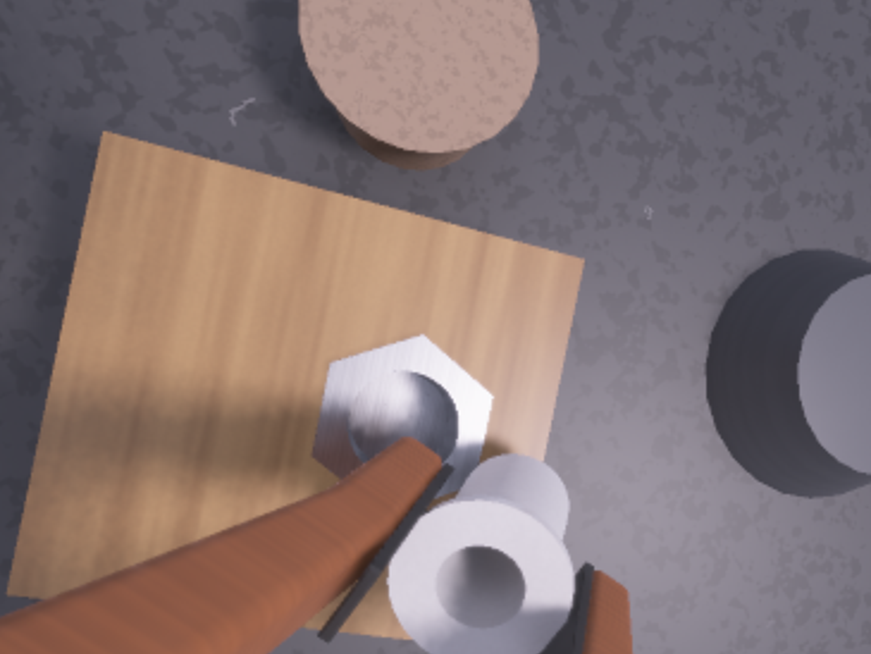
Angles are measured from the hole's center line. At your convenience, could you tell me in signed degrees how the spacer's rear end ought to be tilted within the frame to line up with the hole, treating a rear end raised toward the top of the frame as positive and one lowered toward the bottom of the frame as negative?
+12°

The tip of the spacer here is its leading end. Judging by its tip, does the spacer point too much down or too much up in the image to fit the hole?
up

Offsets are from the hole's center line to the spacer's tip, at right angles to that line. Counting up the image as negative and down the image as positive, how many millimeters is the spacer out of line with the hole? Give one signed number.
+14.4 mm

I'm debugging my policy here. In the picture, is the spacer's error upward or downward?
Downward

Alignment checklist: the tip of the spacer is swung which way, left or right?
right

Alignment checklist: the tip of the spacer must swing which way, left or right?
left

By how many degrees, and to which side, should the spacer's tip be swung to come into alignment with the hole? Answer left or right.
18 degrees, left

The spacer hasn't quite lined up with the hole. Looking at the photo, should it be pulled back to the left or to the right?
It should be pulled back to the left.
